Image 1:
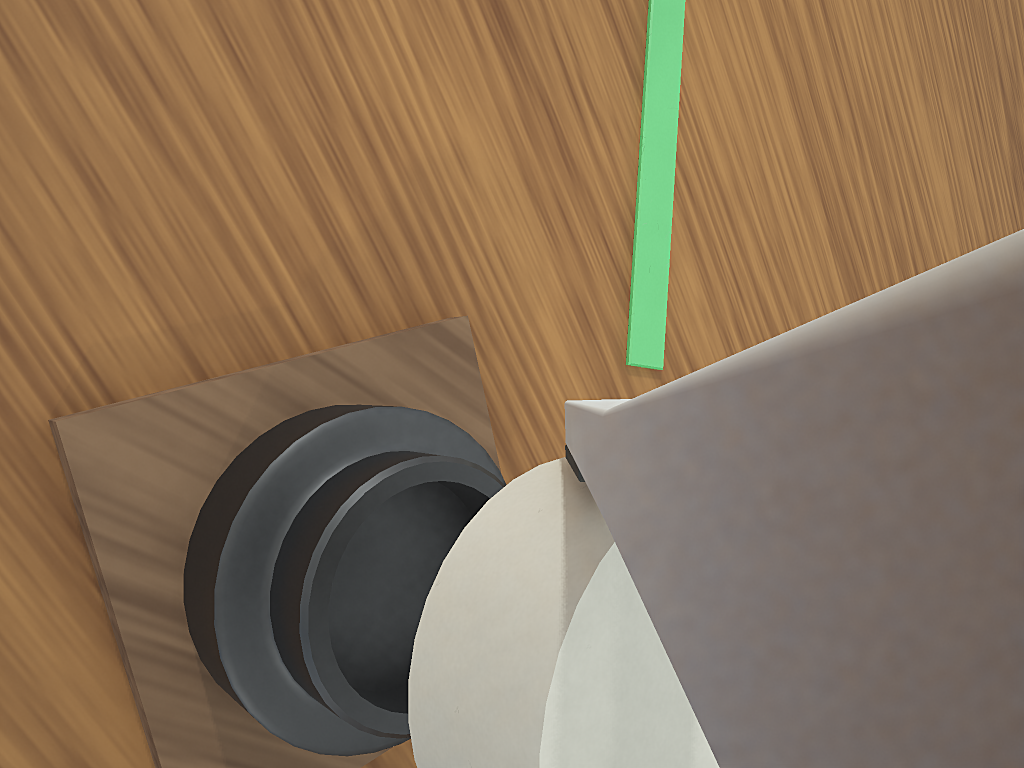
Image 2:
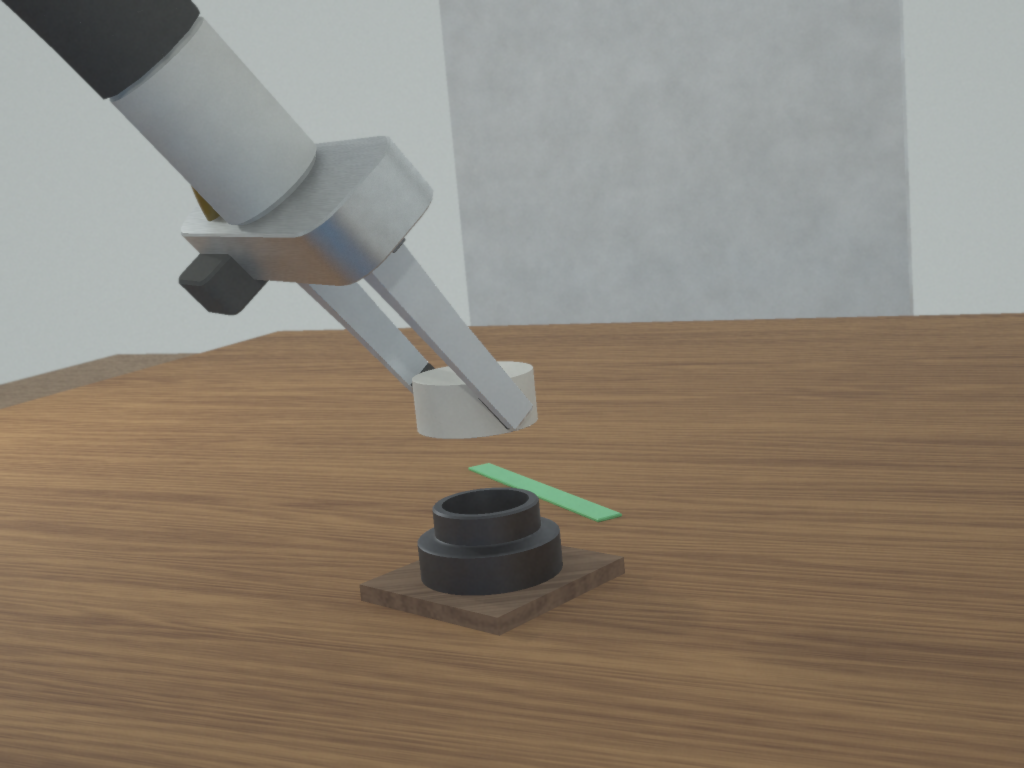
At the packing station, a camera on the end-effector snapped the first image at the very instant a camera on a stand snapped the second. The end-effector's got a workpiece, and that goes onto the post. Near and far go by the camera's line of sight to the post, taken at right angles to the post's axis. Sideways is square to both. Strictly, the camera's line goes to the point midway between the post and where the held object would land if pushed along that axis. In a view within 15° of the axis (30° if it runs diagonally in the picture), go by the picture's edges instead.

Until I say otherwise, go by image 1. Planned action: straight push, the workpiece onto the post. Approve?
Yes. It's lined up and straight, so slide it straight on.
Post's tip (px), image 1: (434, 595)
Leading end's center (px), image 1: (576, 651)
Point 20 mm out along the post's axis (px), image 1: (496, 619)
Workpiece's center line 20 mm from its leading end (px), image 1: (677, 690)
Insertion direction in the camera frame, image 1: [-0.63, 0.00, 0.78]
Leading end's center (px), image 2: (477, 424)
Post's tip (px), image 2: (485, 501)
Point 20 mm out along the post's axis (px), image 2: (481, 463)
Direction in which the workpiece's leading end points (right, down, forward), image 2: [0.09, 0.98, 0.18]
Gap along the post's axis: 40.4 mm
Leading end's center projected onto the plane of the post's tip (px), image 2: (485, 501)
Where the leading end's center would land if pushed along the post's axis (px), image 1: (434, 595)
